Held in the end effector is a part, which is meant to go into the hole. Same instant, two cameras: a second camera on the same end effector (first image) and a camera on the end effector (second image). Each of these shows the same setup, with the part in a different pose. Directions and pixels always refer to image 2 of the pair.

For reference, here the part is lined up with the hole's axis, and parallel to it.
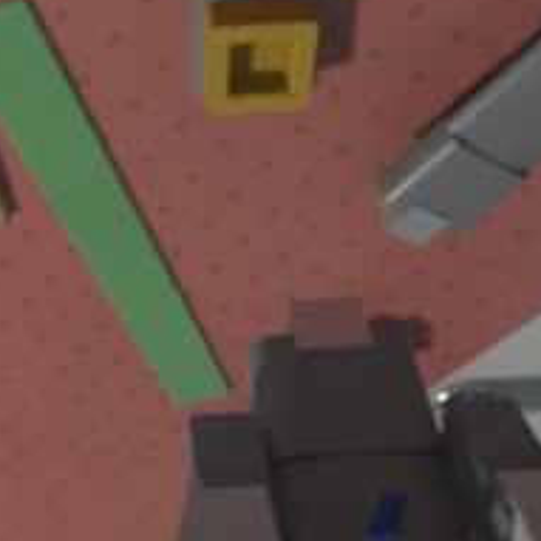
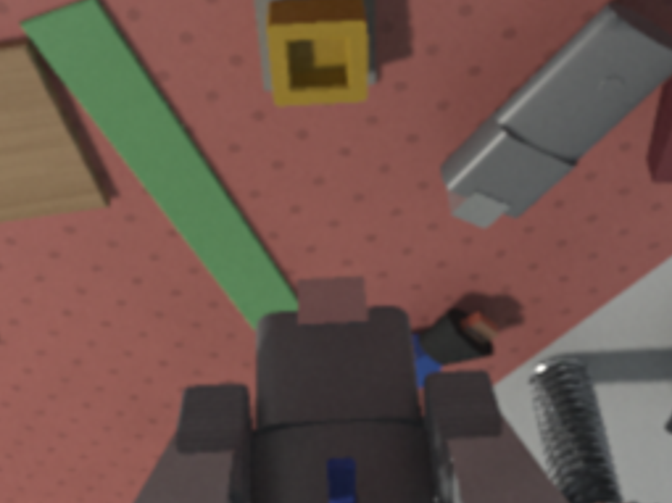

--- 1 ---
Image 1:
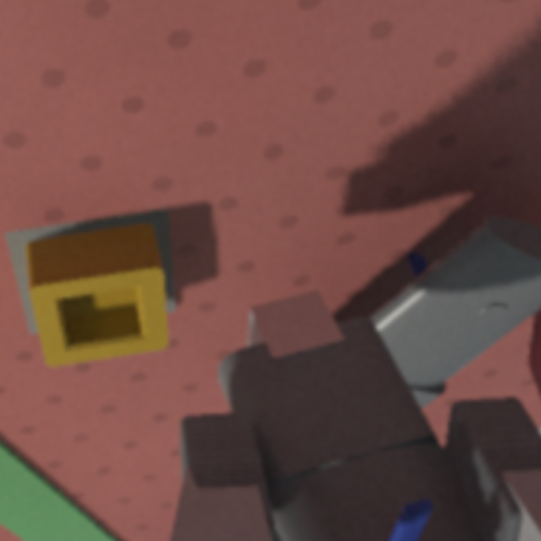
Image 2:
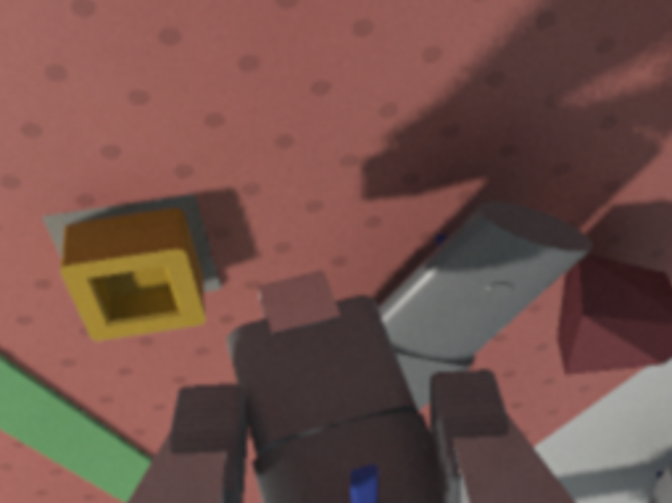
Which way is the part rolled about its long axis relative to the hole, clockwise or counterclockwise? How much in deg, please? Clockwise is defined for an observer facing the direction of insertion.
2° clockwise
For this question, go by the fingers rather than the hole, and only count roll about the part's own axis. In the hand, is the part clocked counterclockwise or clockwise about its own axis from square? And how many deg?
0°
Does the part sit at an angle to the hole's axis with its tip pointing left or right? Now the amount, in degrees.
9° left
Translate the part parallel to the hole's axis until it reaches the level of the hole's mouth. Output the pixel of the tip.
(287, 257)
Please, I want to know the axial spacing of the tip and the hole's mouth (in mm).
7.8
